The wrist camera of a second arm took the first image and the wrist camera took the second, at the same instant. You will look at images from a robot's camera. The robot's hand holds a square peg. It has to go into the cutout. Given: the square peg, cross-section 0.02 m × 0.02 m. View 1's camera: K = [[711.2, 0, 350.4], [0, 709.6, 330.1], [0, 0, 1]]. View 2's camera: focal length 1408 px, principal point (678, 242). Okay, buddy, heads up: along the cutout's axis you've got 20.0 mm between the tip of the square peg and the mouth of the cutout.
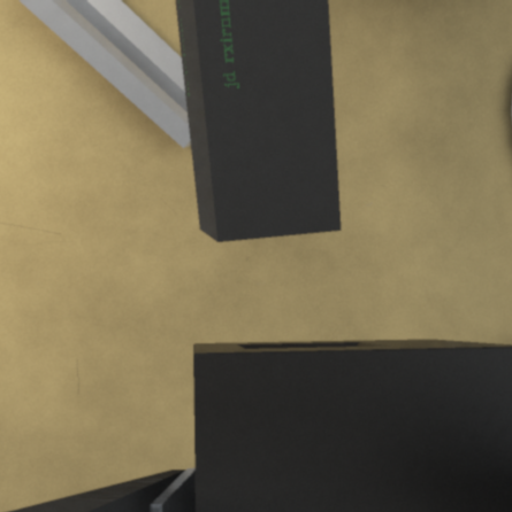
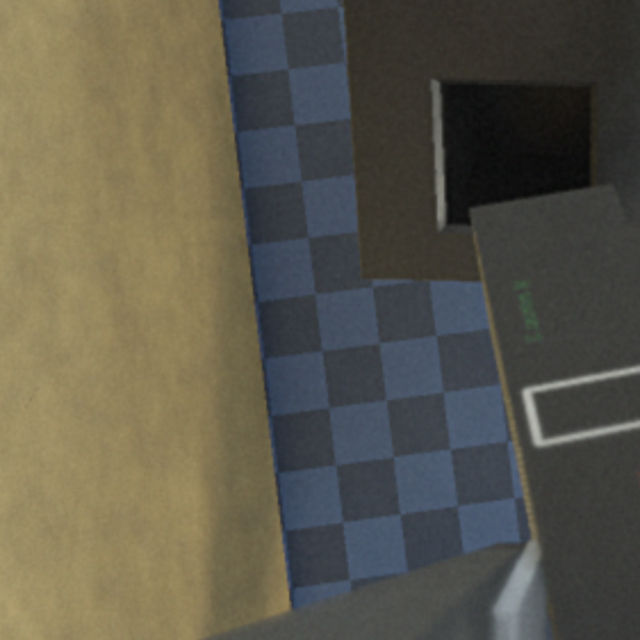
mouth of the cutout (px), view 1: (308, 345)
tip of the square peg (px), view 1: (267, 230)
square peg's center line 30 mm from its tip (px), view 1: (251, 41)
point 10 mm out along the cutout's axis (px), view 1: (308, 290)
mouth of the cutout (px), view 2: (516, 159)
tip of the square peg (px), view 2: (550, 259)
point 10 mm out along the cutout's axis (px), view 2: (508, 180)
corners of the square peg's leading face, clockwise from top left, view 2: (469, 208), (612, 184), (626, 307), (490, 332)
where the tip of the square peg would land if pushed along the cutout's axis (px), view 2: (563, 210)
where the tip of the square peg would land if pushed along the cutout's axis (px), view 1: (268, 347)

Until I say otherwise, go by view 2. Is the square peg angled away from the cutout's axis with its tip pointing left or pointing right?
left

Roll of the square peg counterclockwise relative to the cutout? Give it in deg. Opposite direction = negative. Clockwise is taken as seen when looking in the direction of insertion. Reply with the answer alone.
7

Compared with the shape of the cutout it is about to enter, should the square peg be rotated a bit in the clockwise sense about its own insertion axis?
Yes

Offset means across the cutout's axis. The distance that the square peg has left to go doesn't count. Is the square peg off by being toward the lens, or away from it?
Away from the lens, 5.6 mm.

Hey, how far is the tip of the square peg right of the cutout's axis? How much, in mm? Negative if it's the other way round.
9.1

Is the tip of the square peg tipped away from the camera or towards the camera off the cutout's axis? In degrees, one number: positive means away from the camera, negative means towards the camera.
-1

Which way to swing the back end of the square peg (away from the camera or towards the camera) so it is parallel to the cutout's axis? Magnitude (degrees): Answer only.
towards, 1°
